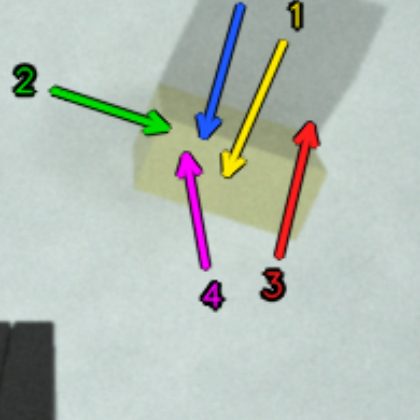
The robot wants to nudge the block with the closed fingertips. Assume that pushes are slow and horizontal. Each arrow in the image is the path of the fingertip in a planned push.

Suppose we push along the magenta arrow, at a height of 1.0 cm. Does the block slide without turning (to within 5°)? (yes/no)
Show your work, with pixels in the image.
The push goes from (205, 266) to (186, 156).
In the image, it goes mostly up.
The center of mass is at (224, 159). Projected to the push's height, it's at (222, 151).
The push's line passes left of the center of mass.
Pushing up, left of the center of mass, turns it clockwise.
Answer: no
